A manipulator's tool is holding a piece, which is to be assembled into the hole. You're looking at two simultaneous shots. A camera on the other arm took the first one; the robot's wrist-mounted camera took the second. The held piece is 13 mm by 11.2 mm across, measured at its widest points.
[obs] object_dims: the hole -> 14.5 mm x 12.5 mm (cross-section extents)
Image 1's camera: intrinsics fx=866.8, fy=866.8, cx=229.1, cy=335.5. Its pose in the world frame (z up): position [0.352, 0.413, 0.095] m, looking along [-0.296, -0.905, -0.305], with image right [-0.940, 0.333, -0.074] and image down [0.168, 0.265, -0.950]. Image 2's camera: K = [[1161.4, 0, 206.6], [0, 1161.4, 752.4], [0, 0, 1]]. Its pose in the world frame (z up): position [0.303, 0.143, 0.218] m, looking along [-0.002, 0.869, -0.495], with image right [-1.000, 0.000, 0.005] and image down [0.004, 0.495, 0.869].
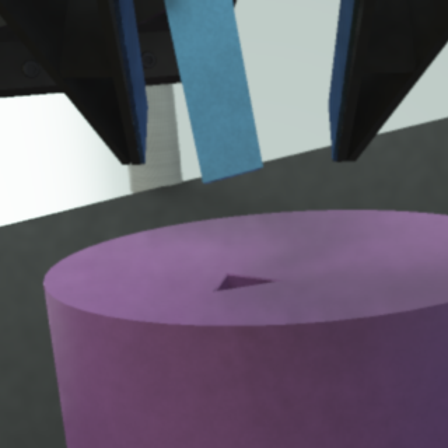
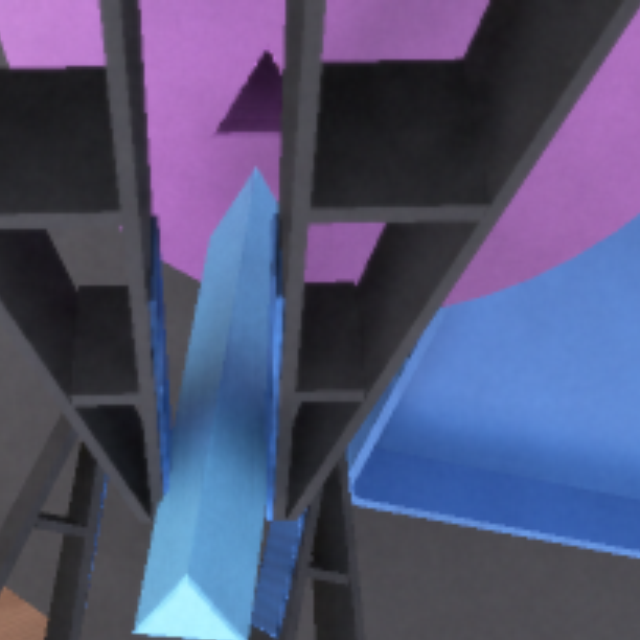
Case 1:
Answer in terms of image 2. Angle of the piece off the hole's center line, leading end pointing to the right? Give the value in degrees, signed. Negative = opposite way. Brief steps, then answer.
Leading end at [255, 215]
50 mm back along its center line: [211, 482]
If it were straight, that would be at [266, 485]
The difference has a component of 54.8 px to the left
At about 8.46 px/mm, that's 54.8 / 8.46 = 6.5 mm
Its tail end leans asin(6.5 / 50) = 7° that way, so its leading end points to the right
Answer: 7
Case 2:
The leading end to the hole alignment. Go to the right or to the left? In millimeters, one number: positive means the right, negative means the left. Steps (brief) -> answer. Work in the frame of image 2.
Leading end at [255, 215], hole at [264, 106]
Gap along the axis ≈ 22.7 mm
Pushed straight in, it lands at [251, 117]
Its miss has a component of 13.3 px to the left
Scale that way ≈ 6.75 px/mm
Offset = 13.3 / 6.75 = 2.0 mm
Answer: 2.0
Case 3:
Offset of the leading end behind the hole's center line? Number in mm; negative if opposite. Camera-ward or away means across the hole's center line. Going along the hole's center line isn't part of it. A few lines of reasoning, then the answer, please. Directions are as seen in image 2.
Image 2: leading end at [255, 215], hole at [264, 106]
Image 1: leading end at [227, 175], hole at [240, 281]
Let g be the gap along the axis, d the offset away from image 2's camera, and s the offset to the right in image 2
s ≈ -2.0 mm
In image 2 it looks 13.1 mm out along the axis: 0.52 g + 0.85 d + 0.01 s = 13.1
In image 1 it looks 21.4 mm out along the axis: 0.97 g - 0.22 d + 0.1 s = 21.4
Solving: g = 22.6 mm, d = 1.6 mm
Answer: 1.6
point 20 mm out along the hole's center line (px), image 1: [233, 186]
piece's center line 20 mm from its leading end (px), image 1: [206, 73]
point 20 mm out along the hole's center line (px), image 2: [268, 191]
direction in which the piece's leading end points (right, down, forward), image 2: [0.13, -0.86, 0.49]
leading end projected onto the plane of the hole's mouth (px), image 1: [235, 284]
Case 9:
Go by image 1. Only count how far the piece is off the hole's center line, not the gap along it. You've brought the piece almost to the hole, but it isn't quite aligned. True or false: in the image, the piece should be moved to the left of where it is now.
False
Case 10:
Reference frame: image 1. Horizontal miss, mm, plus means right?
-1.2 mm
